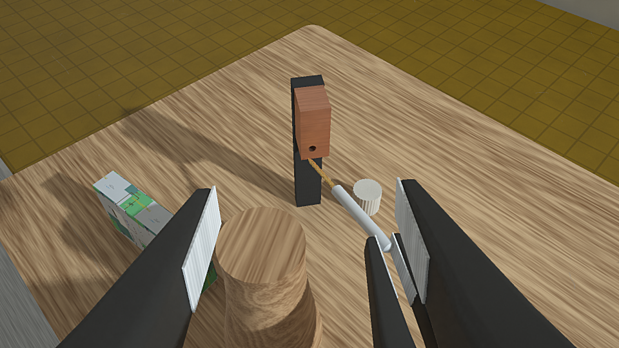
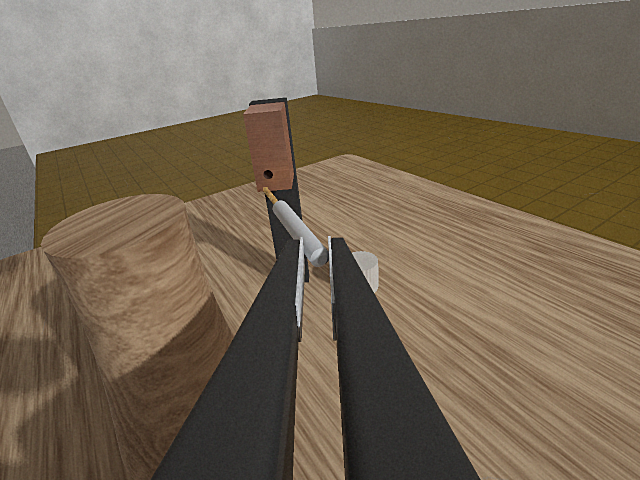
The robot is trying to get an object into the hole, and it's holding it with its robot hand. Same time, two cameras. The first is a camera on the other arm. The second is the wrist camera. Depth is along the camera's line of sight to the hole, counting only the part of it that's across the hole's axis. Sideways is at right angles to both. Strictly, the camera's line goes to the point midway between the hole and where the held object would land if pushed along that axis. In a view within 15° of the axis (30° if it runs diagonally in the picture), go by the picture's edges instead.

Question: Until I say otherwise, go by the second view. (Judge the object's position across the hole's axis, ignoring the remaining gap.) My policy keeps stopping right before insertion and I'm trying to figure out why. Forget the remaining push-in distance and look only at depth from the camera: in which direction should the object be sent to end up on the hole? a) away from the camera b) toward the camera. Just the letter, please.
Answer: b
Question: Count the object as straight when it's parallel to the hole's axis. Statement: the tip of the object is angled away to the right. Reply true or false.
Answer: false
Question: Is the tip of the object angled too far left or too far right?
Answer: Too far left
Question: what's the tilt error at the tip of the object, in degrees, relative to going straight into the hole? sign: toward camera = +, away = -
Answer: -11°
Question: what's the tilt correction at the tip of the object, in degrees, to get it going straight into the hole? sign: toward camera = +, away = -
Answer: +11°
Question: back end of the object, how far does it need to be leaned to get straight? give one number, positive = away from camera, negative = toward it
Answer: +11°
